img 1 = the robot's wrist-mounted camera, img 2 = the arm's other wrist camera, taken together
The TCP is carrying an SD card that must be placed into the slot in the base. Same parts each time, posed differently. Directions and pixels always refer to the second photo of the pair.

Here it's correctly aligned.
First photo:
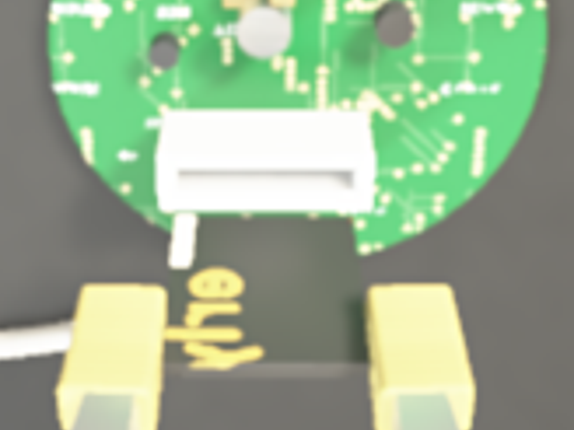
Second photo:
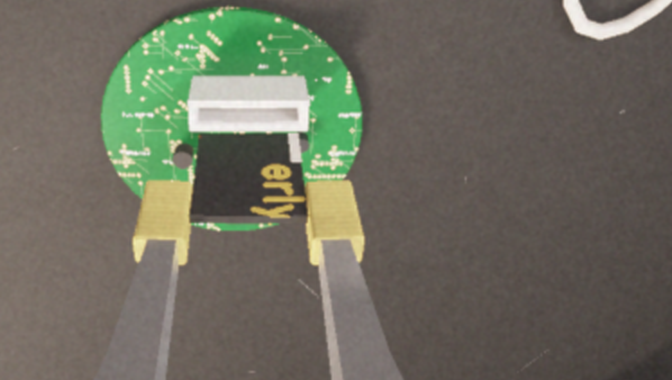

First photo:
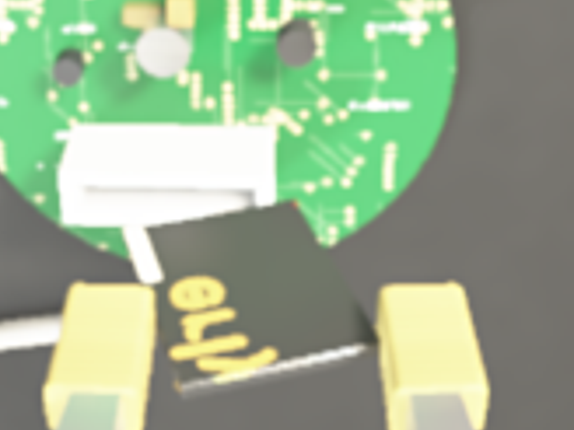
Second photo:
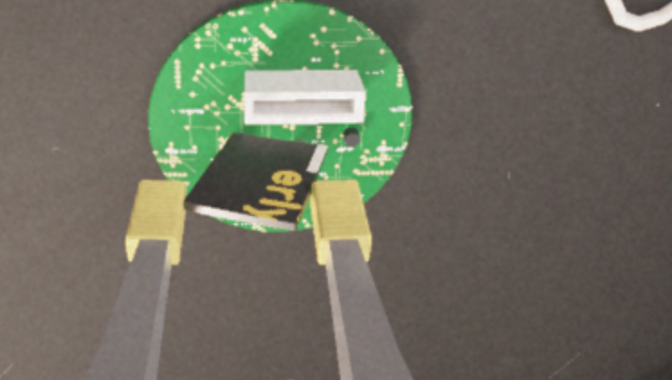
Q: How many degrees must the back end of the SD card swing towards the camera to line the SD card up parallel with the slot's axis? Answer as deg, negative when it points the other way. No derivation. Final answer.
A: -3.0
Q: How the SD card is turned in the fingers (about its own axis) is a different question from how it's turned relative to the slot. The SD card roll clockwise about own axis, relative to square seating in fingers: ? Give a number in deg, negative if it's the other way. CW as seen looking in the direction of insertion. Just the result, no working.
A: 0.1
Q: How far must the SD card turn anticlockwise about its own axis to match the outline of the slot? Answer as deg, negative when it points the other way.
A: 0.0
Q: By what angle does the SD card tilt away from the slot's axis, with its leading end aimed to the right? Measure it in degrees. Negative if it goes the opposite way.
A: 17.5
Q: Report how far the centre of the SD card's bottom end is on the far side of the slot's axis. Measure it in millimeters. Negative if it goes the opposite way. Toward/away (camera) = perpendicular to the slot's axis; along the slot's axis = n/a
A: 3
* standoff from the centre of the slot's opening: 10 mm
